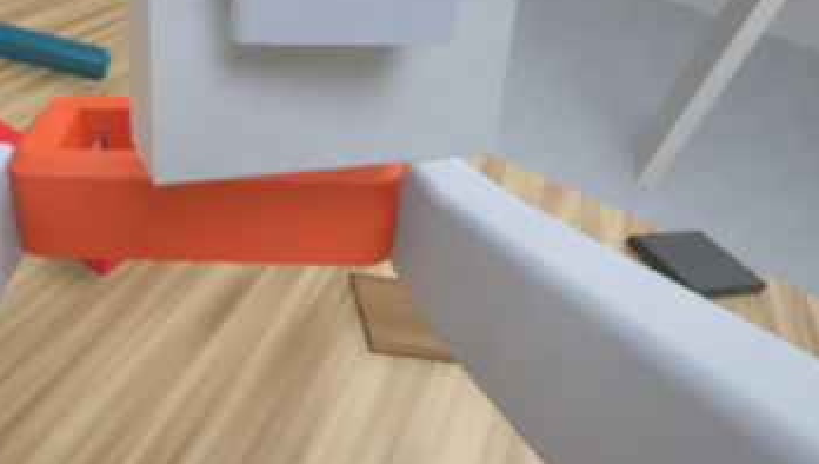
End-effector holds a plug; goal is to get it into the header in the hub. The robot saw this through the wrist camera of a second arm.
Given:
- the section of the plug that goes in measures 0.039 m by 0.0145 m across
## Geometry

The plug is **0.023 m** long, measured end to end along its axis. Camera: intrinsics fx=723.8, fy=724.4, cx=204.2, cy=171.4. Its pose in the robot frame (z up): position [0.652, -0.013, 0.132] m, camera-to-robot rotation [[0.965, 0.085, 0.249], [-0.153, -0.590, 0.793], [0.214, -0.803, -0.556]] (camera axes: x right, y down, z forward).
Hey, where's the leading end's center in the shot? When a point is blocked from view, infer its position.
(307, 148)
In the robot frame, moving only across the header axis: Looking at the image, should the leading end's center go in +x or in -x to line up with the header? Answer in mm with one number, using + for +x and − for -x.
-8.5
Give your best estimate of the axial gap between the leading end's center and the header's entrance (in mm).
8.5 mm
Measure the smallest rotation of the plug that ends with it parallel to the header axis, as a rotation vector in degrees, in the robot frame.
[7, -2, 2]
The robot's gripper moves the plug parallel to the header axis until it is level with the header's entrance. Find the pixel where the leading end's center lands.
(303, 210)
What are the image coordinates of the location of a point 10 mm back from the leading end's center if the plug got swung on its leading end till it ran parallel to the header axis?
(313, 66)
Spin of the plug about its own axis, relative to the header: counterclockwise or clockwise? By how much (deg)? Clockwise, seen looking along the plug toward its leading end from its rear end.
Counterclockwise, 18 degrees
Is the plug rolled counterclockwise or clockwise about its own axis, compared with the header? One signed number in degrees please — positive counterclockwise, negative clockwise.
+18
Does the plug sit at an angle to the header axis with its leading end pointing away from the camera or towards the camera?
Towards
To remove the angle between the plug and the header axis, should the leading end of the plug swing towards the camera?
No
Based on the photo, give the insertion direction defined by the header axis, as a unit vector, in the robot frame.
[0.20, -0.14, -0.97]
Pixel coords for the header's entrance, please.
(197, 129)
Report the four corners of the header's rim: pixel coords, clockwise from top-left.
(79, 107), (325, 111), (334, 154), (56, 149)
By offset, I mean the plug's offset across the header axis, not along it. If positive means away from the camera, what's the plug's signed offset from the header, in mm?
-22.7 mm
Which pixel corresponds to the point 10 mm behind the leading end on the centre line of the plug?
(312, 63)
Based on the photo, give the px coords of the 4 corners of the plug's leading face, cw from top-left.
(131, 142), (426, 119), (492, 155), (153, 186)
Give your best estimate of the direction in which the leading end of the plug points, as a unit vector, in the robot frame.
[0.17, -0.27, -0.95]
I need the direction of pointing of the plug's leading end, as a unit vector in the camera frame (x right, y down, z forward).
[0.00, 0.93, 0.36]
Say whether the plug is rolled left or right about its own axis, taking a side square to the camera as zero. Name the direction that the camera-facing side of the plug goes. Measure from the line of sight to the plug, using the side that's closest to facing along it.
Right
